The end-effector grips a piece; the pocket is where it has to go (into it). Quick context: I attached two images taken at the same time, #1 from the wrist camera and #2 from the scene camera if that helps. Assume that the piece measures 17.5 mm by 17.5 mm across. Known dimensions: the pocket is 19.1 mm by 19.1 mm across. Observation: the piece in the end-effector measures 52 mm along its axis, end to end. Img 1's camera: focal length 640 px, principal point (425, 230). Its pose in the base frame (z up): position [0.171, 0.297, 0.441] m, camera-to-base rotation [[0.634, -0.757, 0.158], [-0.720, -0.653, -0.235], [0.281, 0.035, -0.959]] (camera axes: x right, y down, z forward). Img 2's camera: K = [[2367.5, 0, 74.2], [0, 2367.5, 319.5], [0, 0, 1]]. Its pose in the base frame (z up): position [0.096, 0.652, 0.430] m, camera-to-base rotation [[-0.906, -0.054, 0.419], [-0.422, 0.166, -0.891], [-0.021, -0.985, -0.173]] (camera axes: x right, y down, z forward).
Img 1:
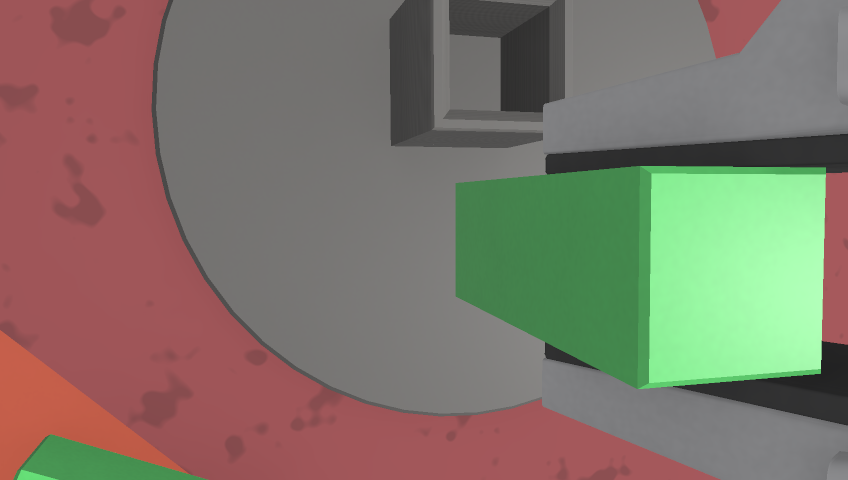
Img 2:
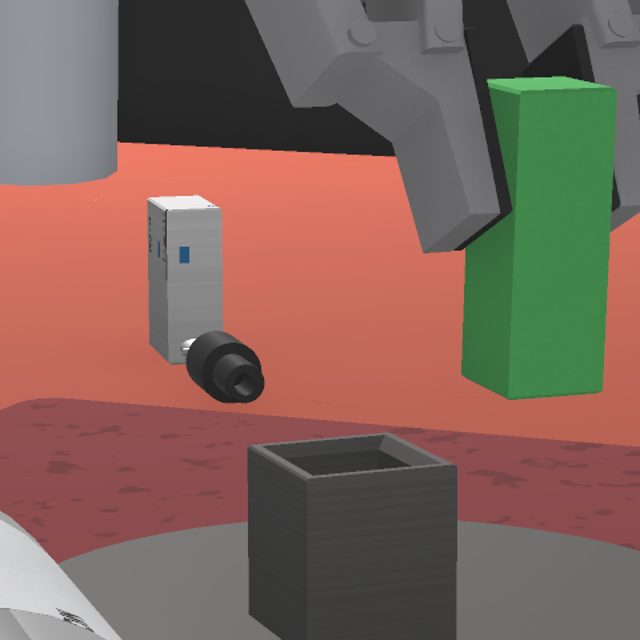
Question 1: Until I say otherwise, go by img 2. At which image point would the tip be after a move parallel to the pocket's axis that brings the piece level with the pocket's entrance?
(530, 443)

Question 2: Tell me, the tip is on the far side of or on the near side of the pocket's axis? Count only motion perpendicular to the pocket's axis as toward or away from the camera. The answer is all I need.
Far side

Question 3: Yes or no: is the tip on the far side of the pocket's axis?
Yes

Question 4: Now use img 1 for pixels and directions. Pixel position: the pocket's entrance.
(505, 54)

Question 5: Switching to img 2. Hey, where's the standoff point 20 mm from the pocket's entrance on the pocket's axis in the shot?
(350, 338)

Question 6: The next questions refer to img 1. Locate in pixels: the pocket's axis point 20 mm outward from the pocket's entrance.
(561, 22)

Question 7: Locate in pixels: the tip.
(507, 238)

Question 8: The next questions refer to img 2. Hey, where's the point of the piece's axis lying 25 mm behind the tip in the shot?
(536, 241)

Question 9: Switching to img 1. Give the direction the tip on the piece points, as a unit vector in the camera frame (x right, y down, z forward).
[-0.24, -0.04, 0.97]

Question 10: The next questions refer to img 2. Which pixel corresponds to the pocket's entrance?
(350, 454)

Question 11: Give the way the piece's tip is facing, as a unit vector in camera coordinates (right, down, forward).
[0.00, 0.98, 0.21]

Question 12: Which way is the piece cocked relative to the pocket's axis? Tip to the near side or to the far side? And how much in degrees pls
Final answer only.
Far side, 2°

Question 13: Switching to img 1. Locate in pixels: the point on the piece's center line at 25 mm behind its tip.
(582, 250)

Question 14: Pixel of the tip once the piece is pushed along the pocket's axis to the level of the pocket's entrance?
(483, 235)

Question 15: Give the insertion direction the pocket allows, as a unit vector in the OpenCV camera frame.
[-0.28, -0.04, 0.96]

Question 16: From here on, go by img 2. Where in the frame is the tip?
(530, 385)

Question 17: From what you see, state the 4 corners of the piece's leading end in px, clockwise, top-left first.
(465, 378), (550, 371), (597, 393), (509, 400)

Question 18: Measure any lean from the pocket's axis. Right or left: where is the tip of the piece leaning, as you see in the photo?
left

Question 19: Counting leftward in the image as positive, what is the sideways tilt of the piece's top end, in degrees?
-2°
